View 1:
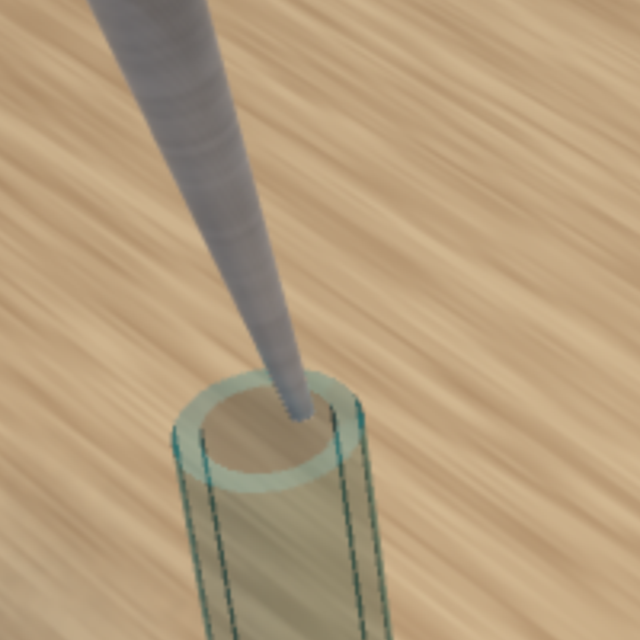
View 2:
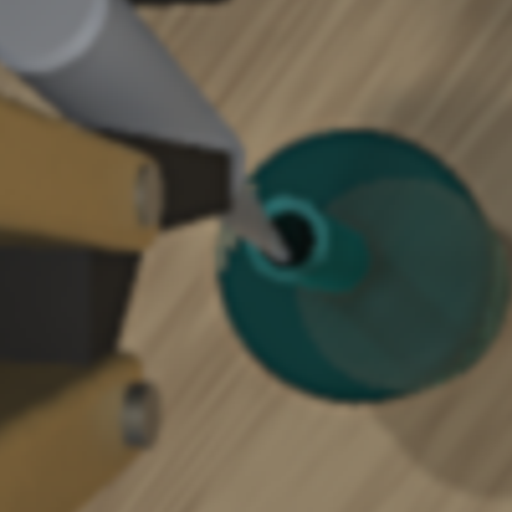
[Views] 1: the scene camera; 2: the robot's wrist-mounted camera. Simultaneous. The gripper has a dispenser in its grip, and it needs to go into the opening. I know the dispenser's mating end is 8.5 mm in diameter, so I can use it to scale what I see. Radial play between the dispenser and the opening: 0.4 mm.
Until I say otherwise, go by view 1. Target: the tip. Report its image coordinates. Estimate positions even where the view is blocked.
[302, 413]
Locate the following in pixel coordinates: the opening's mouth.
[268, 428]
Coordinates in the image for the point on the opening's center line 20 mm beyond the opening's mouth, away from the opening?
[231, 187]
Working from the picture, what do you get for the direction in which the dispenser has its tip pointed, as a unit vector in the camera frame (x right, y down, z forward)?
[0.19, 0.78, 0.59]
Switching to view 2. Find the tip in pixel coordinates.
[282, 255]
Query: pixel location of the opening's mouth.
[286, 239]
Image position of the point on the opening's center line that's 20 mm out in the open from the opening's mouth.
[257, 228]
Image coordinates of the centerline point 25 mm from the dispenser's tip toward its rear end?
[240, 212]
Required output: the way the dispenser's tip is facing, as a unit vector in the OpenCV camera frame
[0.35, 0.34, 0.87]
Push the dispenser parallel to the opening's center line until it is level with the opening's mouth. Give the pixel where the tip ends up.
[285, 256]
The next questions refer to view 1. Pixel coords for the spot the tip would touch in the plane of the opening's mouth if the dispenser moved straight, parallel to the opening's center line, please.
[305, 433]
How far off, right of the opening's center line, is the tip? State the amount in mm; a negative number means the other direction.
+2.4
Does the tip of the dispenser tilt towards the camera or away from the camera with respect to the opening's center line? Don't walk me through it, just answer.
Towards
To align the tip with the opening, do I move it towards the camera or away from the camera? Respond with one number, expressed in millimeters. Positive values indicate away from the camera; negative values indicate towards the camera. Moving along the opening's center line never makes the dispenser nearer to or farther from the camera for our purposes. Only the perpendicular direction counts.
+1.1
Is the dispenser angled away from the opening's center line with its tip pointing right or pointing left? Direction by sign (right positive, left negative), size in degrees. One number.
+9.5
